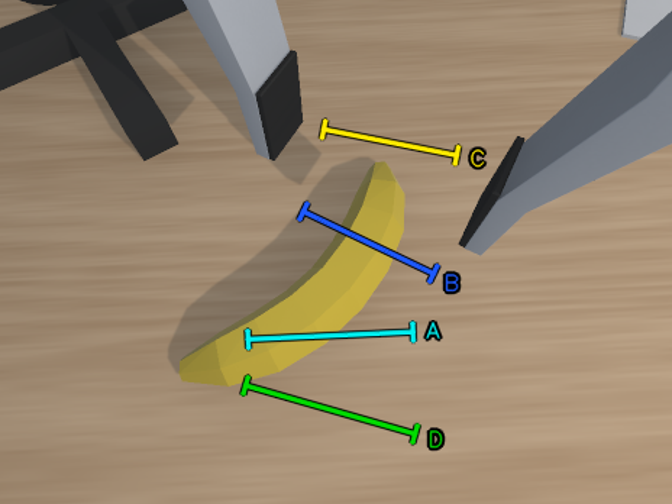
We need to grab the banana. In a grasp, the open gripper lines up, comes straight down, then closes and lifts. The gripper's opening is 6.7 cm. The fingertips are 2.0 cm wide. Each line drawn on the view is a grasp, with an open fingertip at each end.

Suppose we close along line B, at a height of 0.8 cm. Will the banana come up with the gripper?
Yes
